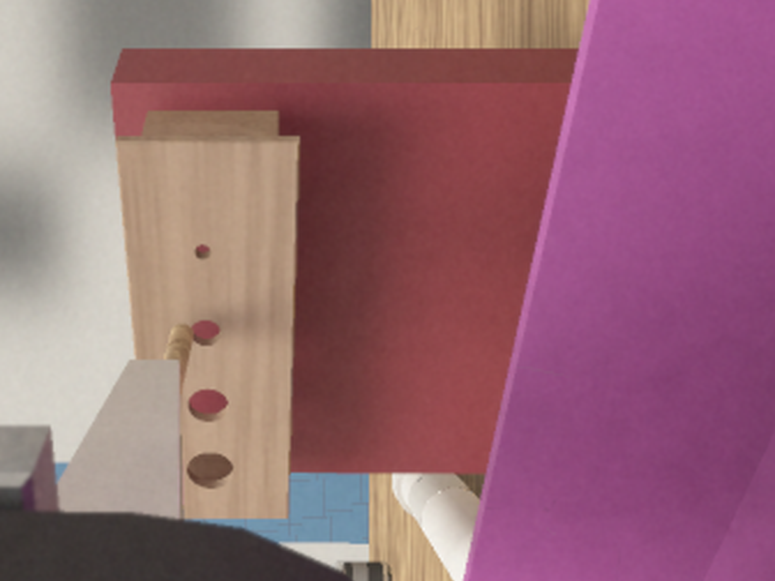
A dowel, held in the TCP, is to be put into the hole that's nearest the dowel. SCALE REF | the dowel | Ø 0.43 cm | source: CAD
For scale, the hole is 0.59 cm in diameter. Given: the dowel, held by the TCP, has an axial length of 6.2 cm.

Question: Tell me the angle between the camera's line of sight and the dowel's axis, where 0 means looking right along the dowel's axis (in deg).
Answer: 21
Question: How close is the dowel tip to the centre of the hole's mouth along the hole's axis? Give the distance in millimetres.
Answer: 3.1 mm
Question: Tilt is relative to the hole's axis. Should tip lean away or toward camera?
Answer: toward
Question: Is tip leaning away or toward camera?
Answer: away
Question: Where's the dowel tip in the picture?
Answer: (182, 334)
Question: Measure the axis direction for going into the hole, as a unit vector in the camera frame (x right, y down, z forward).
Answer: [0.02, -0.63, 0.78]
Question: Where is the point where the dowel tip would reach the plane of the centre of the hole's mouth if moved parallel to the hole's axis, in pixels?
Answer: (183, 325)
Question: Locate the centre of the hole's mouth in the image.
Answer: (205, 333)
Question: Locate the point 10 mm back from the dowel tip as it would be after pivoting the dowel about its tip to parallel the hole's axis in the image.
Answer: (178, 365)
